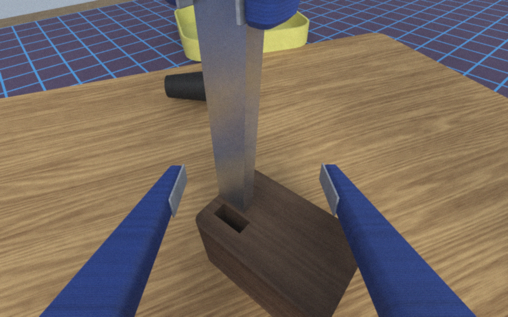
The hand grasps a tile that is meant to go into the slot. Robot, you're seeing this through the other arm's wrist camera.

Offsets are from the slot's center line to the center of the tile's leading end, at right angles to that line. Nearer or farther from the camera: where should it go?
nearer
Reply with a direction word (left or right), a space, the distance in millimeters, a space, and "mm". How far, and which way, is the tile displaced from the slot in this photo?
right 3.0 mm
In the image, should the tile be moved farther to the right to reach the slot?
No
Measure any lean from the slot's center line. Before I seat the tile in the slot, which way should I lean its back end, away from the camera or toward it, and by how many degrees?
Away from the camera, by 6 degrees.
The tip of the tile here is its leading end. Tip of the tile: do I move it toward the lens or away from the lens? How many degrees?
Toward the lens, 6°
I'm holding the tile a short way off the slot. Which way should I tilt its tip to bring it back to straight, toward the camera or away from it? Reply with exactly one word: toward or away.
toward
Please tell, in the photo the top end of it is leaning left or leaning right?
right
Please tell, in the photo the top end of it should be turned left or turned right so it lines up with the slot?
left
